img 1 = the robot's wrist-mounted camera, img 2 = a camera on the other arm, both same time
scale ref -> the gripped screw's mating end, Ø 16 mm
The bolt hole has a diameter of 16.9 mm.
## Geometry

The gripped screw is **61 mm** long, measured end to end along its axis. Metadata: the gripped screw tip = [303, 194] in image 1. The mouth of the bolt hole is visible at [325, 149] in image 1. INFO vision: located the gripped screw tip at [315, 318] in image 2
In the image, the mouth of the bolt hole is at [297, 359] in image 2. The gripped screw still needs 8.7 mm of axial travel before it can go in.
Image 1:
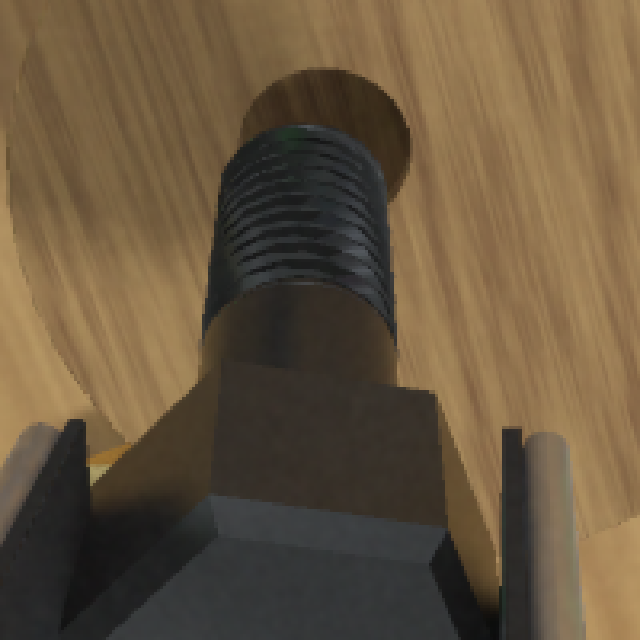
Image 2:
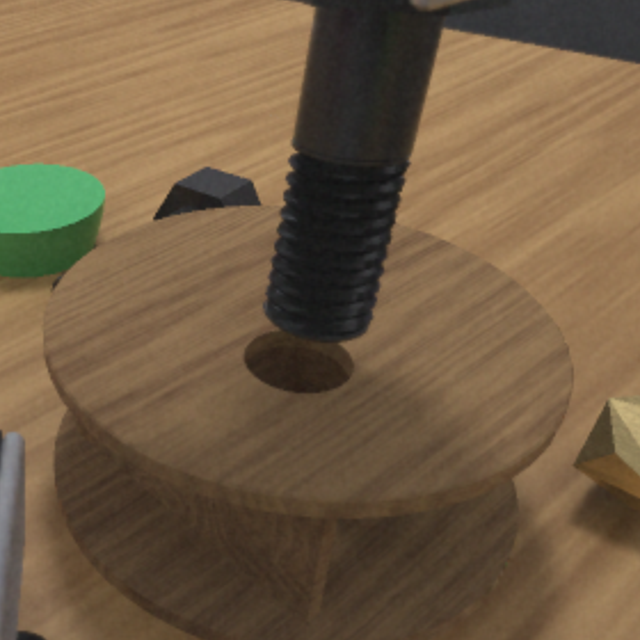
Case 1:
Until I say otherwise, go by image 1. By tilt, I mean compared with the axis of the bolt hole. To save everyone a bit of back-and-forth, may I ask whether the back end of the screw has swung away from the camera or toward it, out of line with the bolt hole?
Away
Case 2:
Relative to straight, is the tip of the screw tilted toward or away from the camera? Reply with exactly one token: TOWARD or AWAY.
TOWARD
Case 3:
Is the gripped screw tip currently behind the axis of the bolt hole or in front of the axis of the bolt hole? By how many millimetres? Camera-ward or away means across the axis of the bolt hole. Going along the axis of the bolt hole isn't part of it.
1 mm behind
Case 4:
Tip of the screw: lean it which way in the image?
Right
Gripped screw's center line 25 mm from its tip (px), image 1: [299, 348]
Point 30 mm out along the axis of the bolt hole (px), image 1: [305, 288]
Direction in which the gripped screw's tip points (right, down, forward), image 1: [-0.06, -0.49, 0.87]
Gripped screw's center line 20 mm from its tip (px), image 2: [341, 193]
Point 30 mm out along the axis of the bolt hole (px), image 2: [321, 187]
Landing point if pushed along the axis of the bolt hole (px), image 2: [308, 363]
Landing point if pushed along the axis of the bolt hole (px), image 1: [309, 158]
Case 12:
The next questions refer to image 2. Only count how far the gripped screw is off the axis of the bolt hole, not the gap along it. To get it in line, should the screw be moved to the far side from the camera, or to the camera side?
To the far side from the camera, 1 mm.
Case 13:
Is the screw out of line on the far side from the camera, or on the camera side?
On the camera side, 1 mm.
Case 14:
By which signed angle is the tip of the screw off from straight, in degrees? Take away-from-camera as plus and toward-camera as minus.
-6°
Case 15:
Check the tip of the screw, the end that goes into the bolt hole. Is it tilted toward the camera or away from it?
Toward the camera
